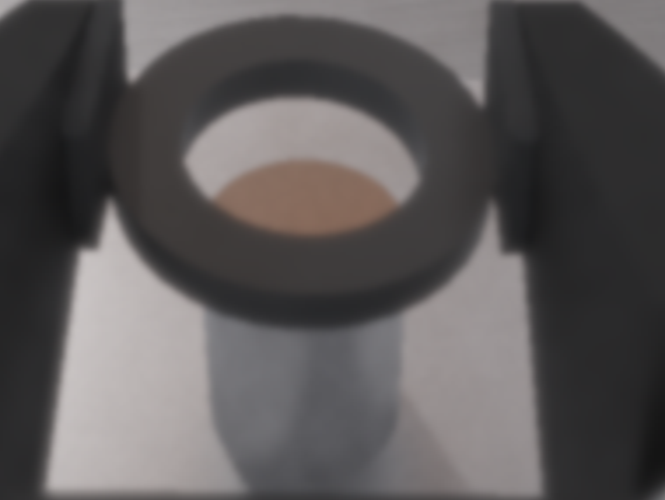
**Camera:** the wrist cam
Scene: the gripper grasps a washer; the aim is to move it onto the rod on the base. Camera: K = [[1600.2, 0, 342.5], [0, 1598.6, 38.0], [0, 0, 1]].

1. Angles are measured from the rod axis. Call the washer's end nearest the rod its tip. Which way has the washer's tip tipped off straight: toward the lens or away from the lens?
Away from the lens, by 1.6°.
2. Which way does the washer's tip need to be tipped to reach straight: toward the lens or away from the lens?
Toward the lens, by 1.6°.
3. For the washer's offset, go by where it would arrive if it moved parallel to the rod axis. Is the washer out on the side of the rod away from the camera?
No
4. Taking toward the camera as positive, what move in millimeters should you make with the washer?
-5.2 mm
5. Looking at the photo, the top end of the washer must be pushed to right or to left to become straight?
left
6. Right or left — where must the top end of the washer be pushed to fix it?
It must be pushed to the left.
